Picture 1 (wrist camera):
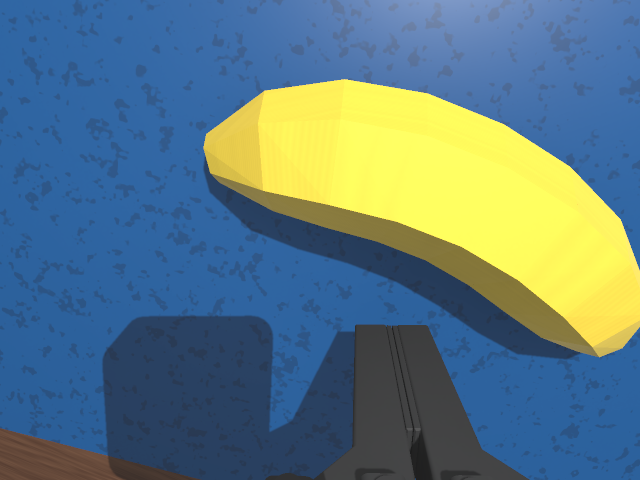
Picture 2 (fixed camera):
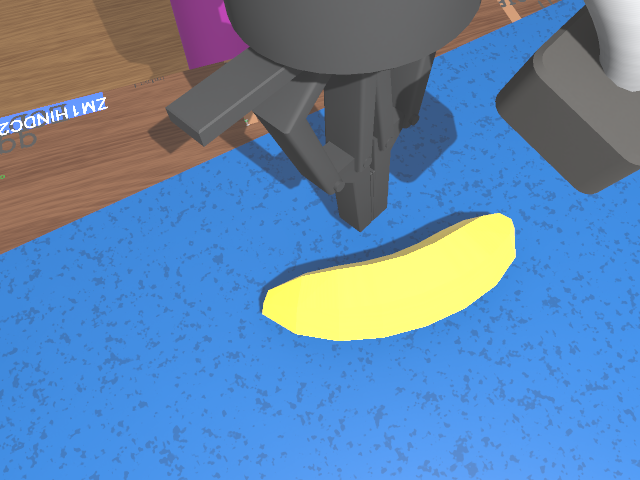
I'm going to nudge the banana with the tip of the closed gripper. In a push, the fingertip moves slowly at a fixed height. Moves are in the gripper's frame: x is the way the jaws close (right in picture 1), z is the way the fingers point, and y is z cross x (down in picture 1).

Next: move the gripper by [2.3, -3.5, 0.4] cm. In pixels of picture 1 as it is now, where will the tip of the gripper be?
[492, 214]

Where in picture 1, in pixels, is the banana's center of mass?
[452, 210]

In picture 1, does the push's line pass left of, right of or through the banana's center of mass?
Right of it

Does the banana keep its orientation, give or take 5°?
No.
